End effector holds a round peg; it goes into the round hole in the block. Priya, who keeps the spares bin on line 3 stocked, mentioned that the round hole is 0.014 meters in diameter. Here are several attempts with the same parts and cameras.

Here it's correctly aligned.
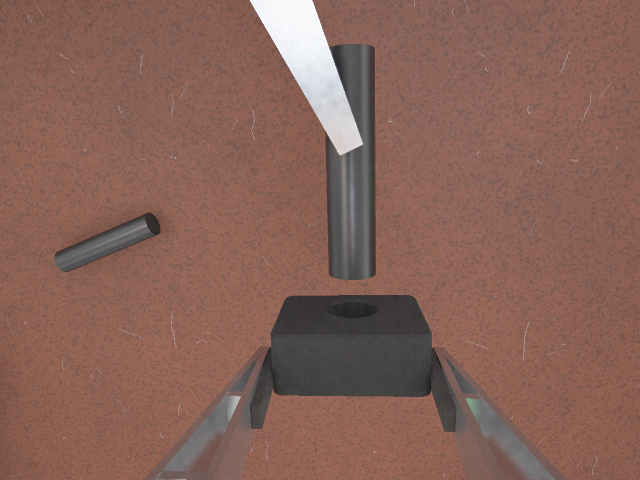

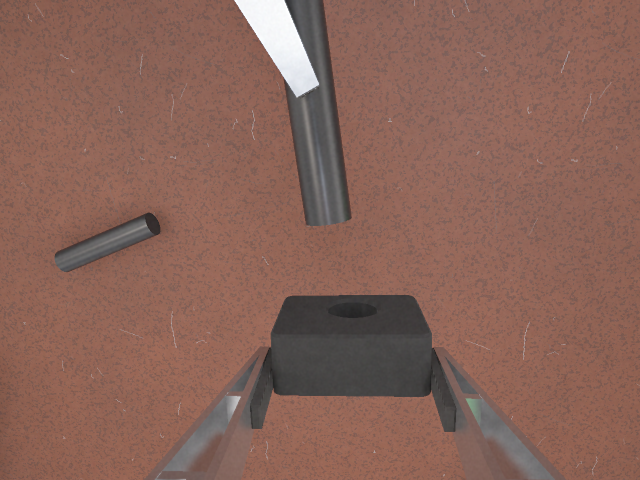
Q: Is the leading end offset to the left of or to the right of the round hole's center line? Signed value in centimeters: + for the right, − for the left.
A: -0.64
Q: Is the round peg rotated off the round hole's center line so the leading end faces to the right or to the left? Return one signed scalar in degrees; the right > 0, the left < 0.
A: 7
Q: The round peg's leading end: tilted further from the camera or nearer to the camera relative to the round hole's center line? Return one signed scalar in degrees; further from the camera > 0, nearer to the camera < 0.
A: 2
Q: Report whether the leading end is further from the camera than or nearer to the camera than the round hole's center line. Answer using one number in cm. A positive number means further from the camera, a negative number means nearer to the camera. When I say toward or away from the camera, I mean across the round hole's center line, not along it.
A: 0.38
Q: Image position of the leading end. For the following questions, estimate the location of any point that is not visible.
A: (328, 220)

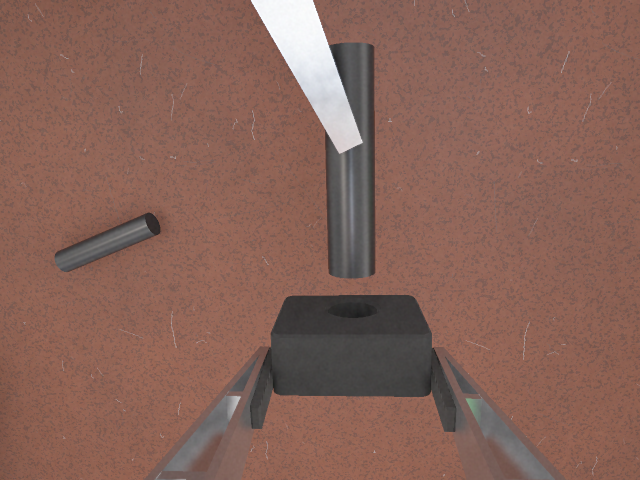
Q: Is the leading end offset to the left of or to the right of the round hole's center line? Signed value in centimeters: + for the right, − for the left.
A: -0.01
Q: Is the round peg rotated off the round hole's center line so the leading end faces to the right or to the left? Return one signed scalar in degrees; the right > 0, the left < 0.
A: 0
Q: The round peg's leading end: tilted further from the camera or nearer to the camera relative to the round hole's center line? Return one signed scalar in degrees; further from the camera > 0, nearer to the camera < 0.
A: 0
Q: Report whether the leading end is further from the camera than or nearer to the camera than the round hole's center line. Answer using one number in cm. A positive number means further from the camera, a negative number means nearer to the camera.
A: 0.02
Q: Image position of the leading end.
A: (351, 271)

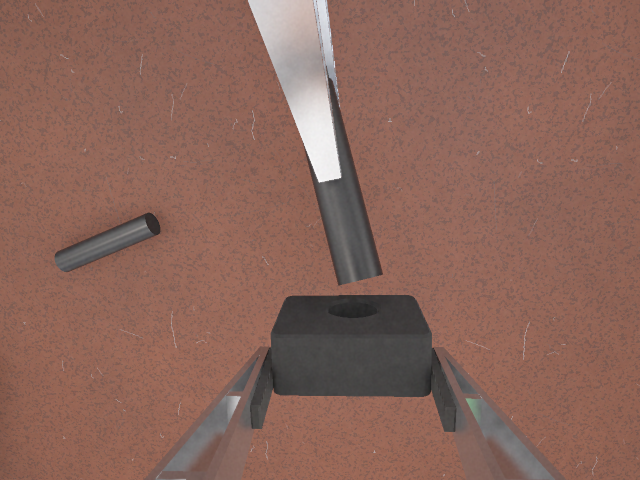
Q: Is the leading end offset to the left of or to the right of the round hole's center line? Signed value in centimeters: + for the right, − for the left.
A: 0.23
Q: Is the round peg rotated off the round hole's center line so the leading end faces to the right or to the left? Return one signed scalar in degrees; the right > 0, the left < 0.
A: 13
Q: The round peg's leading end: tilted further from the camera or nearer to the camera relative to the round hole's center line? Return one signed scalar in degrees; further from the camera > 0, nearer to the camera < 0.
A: -16
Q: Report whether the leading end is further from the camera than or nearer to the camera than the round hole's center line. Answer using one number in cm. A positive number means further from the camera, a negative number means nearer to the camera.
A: 0.19
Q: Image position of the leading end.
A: (360, 280)

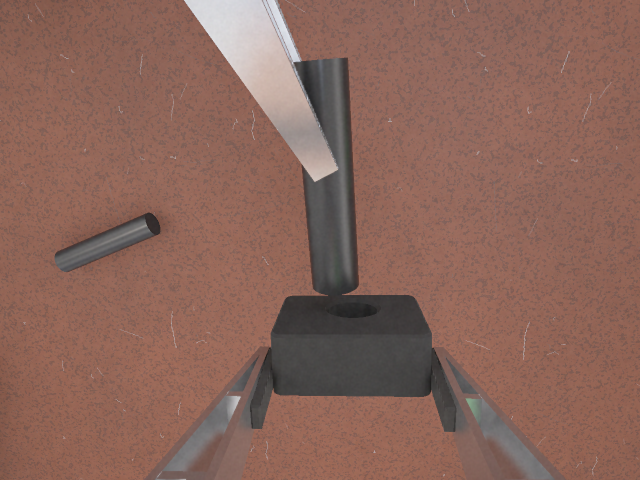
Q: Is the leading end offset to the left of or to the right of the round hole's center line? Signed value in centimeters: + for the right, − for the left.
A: -0.47
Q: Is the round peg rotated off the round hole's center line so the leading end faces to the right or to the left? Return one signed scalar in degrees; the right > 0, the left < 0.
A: 2
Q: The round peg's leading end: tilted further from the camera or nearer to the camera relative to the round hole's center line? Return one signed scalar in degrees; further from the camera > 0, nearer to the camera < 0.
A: 10
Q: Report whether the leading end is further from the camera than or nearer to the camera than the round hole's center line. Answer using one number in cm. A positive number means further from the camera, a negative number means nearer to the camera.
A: 0.01
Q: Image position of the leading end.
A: (335, 284)

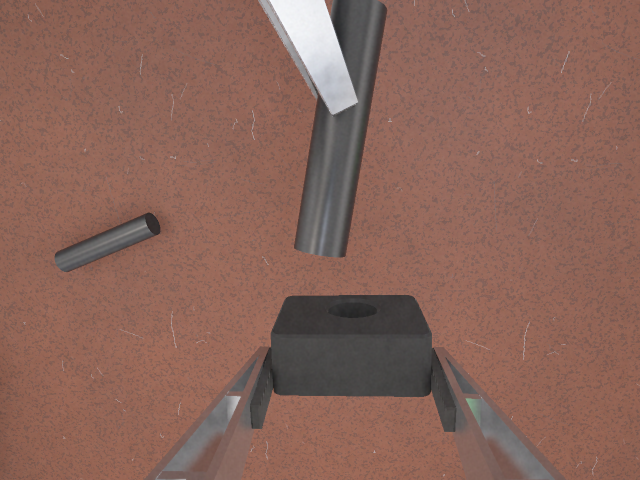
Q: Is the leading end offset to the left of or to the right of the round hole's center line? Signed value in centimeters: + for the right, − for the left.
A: -0.85
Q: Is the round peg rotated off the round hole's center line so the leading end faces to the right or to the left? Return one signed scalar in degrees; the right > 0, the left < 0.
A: -11
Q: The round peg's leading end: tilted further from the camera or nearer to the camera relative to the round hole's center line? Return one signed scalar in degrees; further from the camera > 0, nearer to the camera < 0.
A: -5
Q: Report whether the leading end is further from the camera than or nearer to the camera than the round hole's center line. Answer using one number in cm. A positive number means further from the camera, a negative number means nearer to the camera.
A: -1.20
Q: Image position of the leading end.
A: (319, 251)
